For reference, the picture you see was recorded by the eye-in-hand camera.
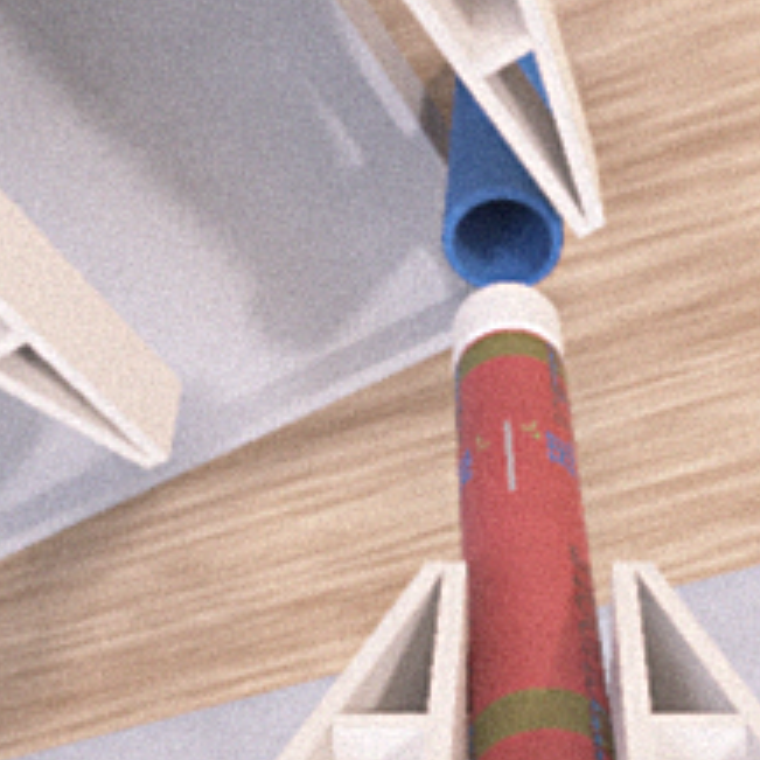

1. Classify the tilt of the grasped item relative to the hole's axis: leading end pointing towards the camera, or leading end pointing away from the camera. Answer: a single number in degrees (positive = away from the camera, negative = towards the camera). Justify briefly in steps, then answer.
Leading end at [505, 325]
50 mm back along its center line: [533, 651]
If it were straight, that would be at [496, 667]
The difference has a component of 16.2 px towards the camera
At about 8.94 px/mm, that's 16.2 / 8.94 = 1.8 mm
Its rear end leans asin(1.8 / 50) = 2° that way, so its leading end points away from the camera
So: +2

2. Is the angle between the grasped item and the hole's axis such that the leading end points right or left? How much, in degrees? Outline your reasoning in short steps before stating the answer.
Leading end at [505, 325]
50 mm back along its center line: [533, 651]
If it were straight, that would be at [496, 667]
The difference has a component of 36.1 px right
At about 12.41 px/mm, that's 36.1 / 12.41 = 2.9 mm
Its rear end leans asin(2.9 / 50) = 3° that way, so its leading end points left
So: 3 degrees left

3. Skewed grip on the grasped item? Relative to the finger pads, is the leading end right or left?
Left

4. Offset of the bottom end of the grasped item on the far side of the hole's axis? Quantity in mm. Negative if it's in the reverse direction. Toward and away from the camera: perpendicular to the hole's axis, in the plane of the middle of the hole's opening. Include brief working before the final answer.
Leading end at [505, 325], hole at [502, 242]
Gap along the axis ≈ 23.8 mm
Pushed straight in, it lands at [509, 209]
Its miss has a component of 33.1 px towards the camera
Scale that way ≈ 7.59 px/mm
Offset = 33.1 / 7.59 = 4.4 mm
So: -4.4

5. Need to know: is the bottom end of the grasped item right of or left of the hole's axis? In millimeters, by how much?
0.6 mm right

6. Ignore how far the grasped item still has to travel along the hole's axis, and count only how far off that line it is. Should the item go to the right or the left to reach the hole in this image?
The left

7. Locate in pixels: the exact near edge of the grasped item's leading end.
[506, 287]

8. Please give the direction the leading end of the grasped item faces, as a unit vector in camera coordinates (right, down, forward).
[-0.06, -0.59, 0.81]
